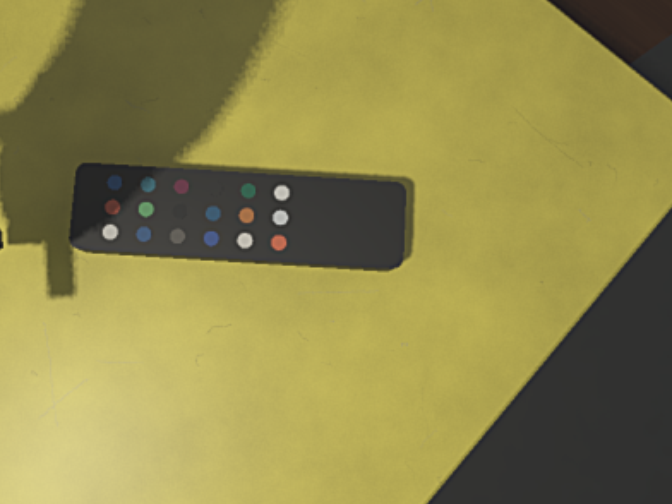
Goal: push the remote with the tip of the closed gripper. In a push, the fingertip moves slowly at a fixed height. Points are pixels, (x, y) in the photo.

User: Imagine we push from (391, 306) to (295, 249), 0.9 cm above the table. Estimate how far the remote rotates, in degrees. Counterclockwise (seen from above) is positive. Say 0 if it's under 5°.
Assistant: 9
